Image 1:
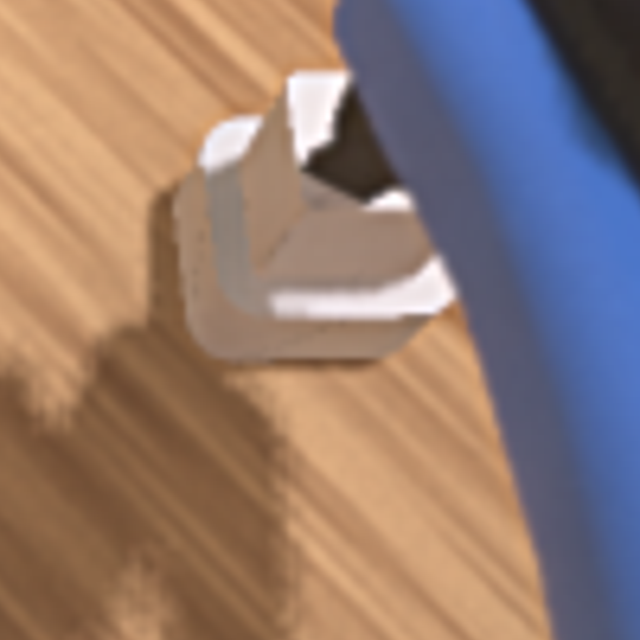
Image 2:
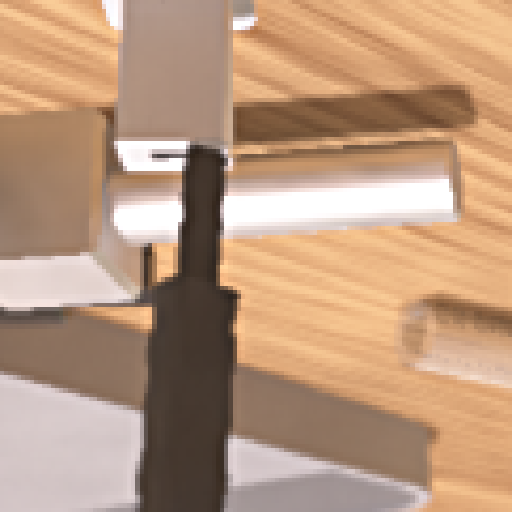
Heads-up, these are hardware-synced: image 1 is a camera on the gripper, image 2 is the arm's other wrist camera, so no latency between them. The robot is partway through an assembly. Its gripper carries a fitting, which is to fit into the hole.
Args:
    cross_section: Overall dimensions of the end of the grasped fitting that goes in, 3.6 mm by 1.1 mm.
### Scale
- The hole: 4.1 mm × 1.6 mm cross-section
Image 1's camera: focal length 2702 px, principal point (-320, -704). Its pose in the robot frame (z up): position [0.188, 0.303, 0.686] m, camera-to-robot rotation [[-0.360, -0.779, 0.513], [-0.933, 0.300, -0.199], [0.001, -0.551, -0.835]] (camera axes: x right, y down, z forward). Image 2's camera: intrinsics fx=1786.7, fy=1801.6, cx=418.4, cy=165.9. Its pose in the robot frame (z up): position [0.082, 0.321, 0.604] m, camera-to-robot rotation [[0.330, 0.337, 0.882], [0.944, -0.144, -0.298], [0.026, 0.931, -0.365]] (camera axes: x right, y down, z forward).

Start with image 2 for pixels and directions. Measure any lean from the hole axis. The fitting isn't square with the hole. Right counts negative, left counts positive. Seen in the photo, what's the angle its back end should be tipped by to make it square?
-3°
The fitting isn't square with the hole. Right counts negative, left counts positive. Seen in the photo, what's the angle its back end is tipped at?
3°
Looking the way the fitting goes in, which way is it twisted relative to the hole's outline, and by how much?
Clockwise, 28°
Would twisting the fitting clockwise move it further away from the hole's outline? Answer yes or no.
Yes
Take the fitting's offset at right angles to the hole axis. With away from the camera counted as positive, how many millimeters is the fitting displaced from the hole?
-2.4 mm
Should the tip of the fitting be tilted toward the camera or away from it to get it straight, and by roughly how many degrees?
Toward the camera, 7°
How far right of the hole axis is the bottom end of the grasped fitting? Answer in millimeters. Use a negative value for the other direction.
+2.7
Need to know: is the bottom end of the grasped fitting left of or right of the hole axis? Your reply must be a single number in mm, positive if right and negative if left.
+2.7
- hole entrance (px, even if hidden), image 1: (385, 139)
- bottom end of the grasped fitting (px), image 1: (335, 179)
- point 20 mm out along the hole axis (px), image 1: (481, 12)
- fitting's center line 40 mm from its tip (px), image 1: (603, 27)
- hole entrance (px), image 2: (174, 155)
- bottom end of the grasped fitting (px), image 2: (206, 149)
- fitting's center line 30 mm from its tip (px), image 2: (182, 485)
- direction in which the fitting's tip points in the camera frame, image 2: [0.00, -0.87, 0.48]
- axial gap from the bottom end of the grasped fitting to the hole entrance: 0.3 mm
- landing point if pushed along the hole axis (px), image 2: (206, 145)
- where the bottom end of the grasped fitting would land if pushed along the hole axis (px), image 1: (333, 181)
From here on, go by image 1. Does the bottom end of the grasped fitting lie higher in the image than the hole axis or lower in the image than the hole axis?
lower
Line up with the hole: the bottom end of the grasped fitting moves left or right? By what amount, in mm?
right, 2.9 mm
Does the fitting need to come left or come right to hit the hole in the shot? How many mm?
Right, 2.9 mm
